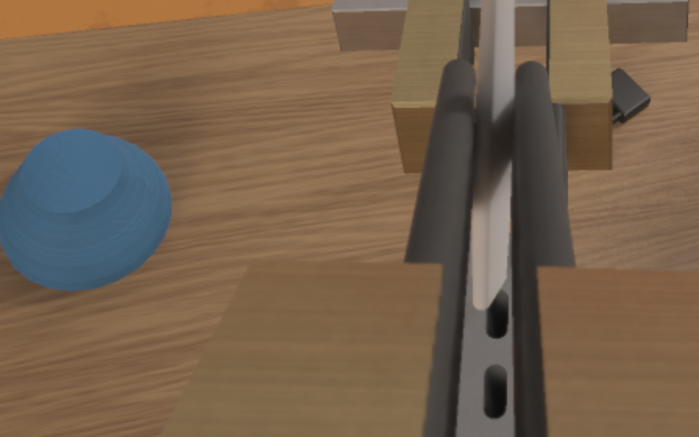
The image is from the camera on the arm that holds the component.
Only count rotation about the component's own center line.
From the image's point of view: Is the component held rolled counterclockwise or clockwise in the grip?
Clockwise
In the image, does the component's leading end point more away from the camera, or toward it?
Away
